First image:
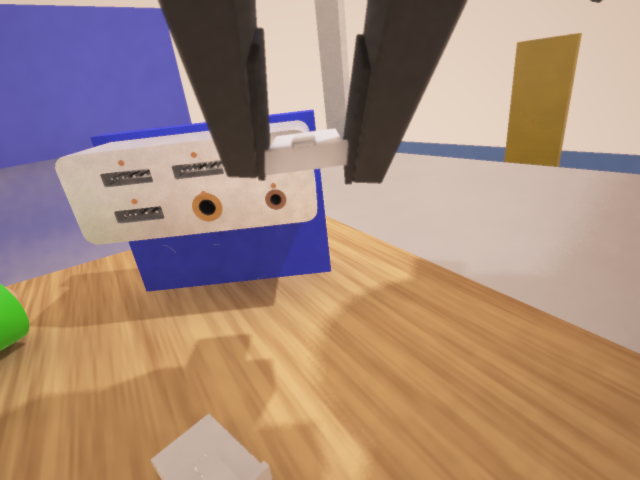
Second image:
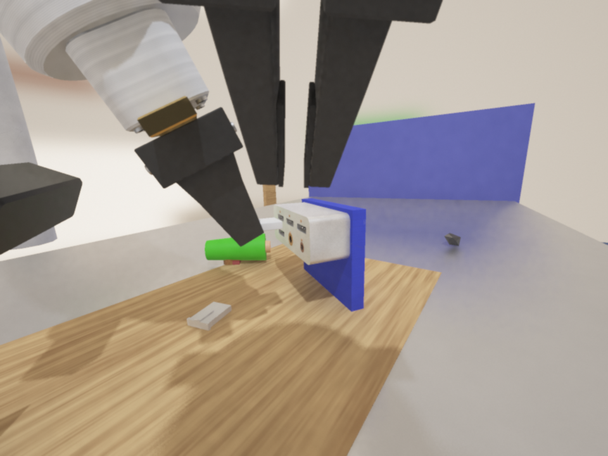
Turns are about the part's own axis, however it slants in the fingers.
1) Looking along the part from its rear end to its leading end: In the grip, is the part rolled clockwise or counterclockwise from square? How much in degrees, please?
counterclockwise, 10 deg
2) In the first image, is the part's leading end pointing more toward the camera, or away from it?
away
